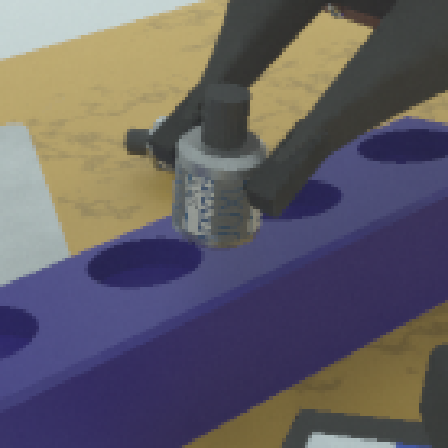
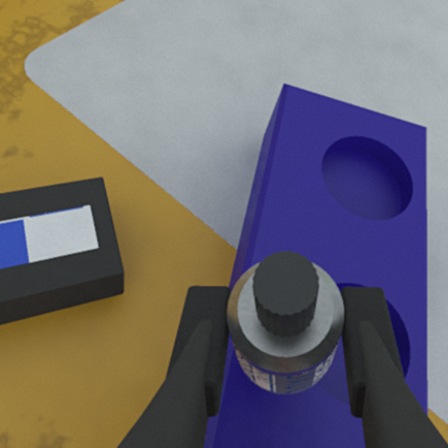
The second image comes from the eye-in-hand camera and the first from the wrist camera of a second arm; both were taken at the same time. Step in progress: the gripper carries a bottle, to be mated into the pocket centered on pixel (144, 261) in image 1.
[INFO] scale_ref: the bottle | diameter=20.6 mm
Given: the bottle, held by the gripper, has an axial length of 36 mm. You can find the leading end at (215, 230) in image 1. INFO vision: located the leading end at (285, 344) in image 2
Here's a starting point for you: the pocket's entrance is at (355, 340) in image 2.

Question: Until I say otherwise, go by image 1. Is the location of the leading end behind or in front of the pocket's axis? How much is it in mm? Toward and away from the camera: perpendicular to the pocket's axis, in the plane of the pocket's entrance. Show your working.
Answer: Image 1: leading end at (215, 230), pocket at (144, 261)
Image 2: leading end at (285, 344), pocket at (355, 340)
Let g be the gap along the axis, d the offset away from image 1's camera, and s the offset to the right in image 1
s ≈ 17.9 mm
In image 1 it looks 5.0 mm out along the axis: 0.91 g + 0.41 d - 0.01 s = 5.0
In image 2 it looks -7.4 mm across the axis (down is positive): 0.98 d + 0.18 s = -7.4
Solving: g = 10.6 mm, d = -10.8 mm
Final answer: In front, 10.8 mm

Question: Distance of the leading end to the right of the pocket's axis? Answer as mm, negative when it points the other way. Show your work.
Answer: Leading end at (215, 230), pocket at (144, 261)
Gap along the axis ≈ 10.6 mm
Pushed straight in, it lands at (220, 271)
Its miss has a component of 73.9 px to the right
Scale that way ≈ 4.14 px/mm
Offset = 73.9 / 4.14 = 17.9 mm
Final answer: 17.9

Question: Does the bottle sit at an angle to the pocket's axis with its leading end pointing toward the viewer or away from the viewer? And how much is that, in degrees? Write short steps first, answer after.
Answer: If it were straight, the bottle would be seen about 67° from end-on
It's seen about 57° from end-on
Its rear end leans 67 - 57 = 10° toward the viewer, so its leading end points away from the viewer
Final answer: Away, 10°

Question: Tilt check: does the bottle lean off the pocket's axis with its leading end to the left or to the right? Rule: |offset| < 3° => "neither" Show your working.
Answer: Leading end at (215, 230)
30 mm back along its center line: (225, 117)
If it were straight, that would be at (199, 109)
The difference has a component of 23.9 px to the right
At about 4.44 px/mm, that's 23.9 / 4.44 = 5.4 mm
Its rear end leans asin(5.4 / 30) = 10° that way, so its leading end points to the left
Final answer: Left
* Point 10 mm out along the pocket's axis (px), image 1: (139, 224)
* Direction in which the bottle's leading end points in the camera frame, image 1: [-0.02, 0.90, 0.43]
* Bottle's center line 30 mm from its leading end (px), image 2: (285, 295)
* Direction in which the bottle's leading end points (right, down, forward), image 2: [-0.01, 0.55, 0.84]
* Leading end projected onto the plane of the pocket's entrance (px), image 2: (273, 355)

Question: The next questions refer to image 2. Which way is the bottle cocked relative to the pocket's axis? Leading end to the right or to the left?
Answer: Right
